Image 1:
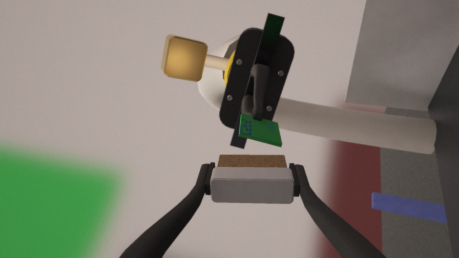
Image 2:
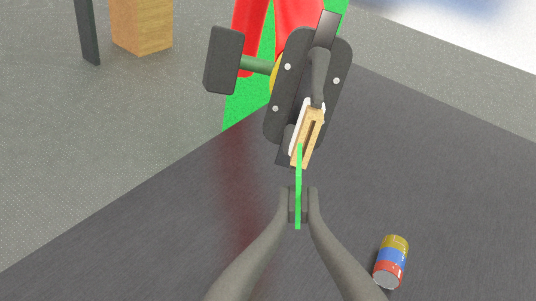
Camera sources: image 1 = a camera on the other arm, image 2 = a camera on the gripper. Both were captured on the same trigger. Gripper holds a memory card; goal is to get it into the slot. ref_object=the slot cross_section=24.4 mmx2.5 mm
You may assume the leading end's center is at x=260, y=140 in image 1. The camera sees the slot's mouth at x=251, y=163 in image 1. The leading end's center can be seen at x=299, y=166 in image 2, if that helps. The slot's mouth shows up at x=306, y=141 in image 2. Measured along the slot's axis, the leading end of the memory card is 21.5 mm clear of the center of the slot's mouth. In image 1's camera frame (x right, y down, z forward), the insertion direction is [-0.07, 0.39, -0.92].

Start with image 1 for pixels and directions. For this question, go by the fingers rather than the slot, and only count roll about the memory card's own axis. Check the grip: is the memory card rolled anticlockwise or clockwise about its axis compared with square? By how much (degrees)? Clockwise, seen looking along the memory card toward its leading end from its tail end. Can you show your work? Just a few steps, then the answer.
Across its leading end, its midline runs from x=239, y=134 to x=281, y=145
Square in the fingers, that would run from x=239, y=134 to x=281, y=145
So it's rolled about 0°
Answer: 0 deg

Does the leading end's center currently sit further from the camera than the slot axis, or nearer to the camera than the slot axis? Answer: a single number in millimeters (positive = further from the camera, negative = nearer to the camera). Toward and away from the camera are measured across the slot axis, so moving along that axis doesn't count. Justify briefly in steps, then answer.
Image 1: leading end at x=260, y=140, slot at x=251, y=163
Image 2: leading end at x=299, y=166, slot at x=306, y=141
Let g be the gap along the axis, d the offset away from image 1's camera, and s the offset to the right in image 1
s ≈ 4.8 mm
In image 1 it looks 12.3 mm out along the axis: 0.49 g - 0.87 d + 0.03 s = 12.3
In image 2 it looks 11.6 mm out along the axis: 0.37 g + 0.33 d + 0.87 s = 11.6
Solving: g = 21.7 mm, d = -1.8 mm
Answer: -1.8

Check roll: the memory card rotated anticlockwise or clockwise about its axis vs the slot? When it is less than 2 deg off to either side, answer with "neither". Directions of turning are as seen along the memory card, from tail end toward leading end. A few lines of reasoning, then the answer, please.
Across its leading end, its midline runs from x=239, y=134 to x=281, y=145
Matched to the slot, that would run from x=238, y=140 to x=282, y=140
So it's rolled about 16° anticlockwise
Answer: Anticlockwise
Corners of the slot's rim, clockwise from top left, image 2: x=311, y=119, x=316, y=121, x=301, y=162, x=297, y=161
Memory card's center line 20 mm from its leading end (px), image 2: x=298, y=188
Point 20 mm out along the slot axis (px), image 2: x=306, y=157
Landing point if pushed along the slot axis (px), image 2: x=299, y=148
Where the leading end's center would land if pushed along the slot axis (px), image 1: x=261, y=159
